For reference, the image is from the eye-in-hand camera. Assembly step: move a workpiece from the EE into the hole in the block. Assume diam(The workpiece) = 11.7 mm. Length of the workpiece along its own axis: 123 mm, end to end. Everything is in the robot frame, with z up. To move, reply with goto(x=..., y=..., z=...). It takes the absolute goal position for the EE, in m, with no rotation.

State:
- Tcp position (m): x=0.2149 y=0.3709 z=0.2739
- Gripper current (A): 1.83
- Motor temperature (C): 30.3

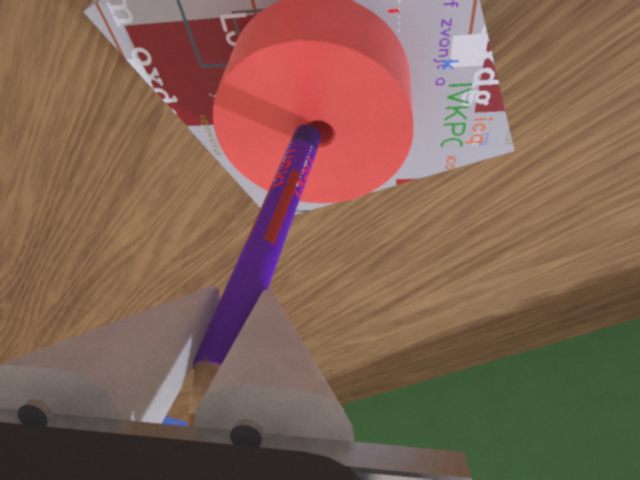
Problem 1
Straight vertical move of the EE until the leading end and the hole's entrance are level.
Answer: goto(x=0.2149, y=0.3709, z=0.2717)
